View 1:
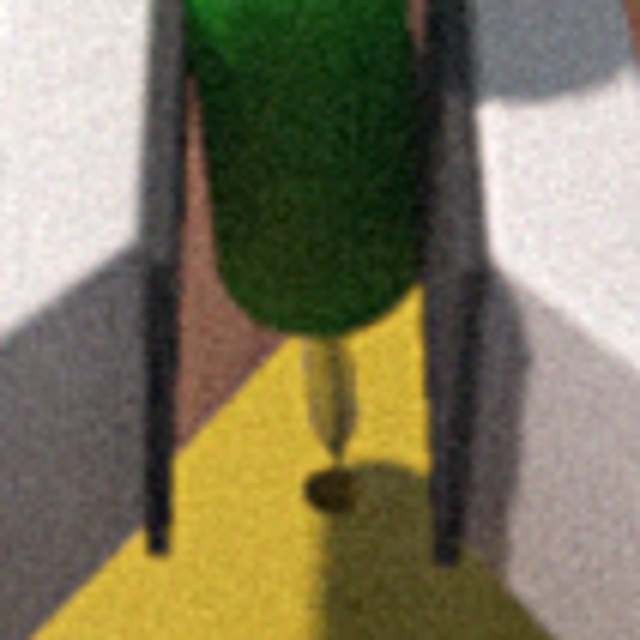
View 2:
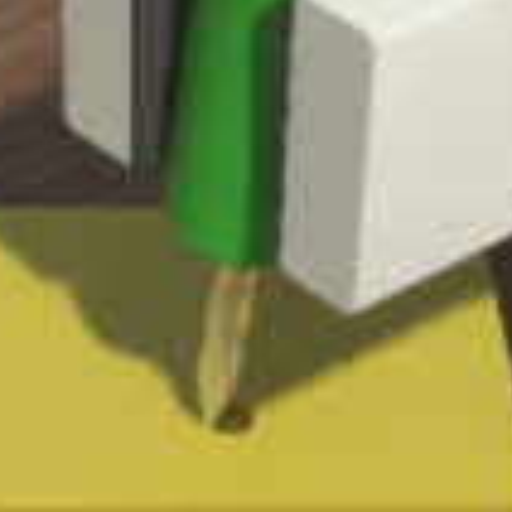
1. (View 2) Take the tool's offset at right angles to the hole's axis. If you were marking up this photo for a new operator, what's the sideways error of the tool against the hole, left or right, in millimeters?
Left, 1.5 mm
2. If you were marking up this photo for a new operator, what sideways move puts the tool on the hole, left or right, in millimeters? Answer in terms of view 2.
Right, 1.5 mm
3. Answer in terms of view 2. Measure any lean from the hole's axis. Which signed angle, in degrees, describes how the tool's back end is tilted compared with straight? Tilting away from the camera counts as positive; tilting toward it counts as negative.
+3°
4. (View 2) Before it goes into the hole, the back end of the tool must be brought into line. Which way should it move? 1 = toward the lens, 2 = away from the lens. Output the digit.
1
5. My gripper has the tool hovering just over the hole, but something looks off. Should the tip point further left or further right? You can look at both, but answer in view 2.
Further right.
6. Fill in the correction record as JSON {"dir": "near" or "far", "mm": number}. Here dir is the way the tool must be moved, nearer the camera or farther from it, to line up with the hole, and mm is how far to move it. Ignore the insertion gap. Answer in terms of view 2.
{"dir": "far", "mm": 1.1}
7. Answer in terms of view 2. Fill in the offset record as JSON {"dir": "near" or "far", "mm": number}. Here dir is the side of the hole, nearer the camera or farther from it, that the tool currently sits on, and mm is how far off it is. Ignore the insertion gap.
{"dir": "near", "mm": 1.1}
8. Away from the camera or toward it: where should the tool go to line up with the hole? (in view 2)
Away from it
